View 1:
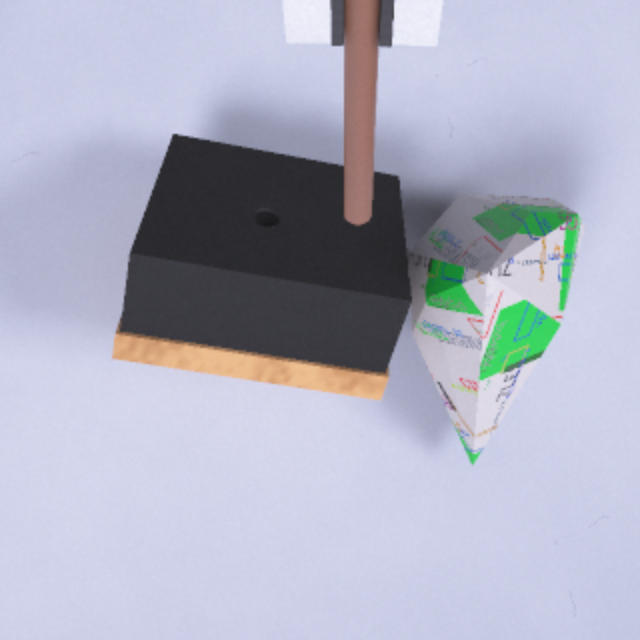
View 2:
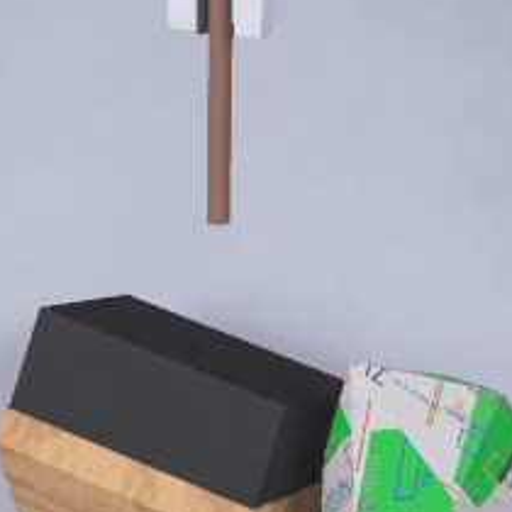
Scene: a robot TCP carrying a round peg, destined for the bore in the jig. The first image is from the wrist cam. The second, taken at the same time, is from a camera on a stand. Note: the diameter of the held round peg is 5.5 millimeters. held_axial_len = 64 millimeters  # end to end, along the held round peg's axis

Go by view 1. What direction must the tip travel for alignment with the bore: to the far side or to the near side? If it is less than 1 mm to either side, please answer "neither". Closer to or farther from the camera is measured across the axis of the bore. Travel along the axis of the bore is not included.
far side

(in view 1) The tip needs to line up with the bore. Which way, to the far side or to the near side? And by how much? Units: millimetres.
far side, 38.9 mm

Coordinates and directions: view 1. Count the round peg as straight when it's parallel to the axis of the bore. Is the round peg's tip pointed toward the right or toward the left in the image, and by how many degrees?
Toward the right, 11°

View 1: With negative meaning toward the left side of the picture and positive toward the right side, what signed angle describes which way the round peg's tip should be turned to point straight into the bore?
-11°

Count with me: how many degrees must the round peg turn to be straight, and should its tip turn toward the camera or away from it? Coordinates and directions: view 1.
15 degrees, toward the camera.

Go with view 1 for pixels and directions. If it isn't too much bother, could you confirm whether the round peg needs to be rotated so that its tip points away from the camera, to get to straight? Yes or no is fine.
No

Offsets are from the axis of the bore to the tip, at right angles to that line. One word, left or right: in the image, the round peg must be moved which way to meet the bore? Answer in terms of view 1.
left
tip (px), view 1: [357, 213]
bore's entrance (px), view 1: [266, 217]
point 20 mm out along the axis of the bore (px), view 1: [280, 156]
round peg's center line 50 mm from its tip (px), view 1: [362, 8]
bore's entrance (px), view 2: [183, 343]
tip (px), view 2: [218, 221]
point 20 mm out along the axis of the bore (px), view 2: [206, 268]
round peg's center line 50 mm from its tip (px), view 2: [220, 10]
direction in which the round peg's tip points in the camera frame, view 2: [-0.03, 0.97, 0.23]
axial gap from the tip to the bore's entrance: 39.1 mm
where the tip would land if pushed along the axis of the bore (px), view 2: [168, 379]
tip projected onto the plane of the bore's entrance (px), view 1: [316, 350]
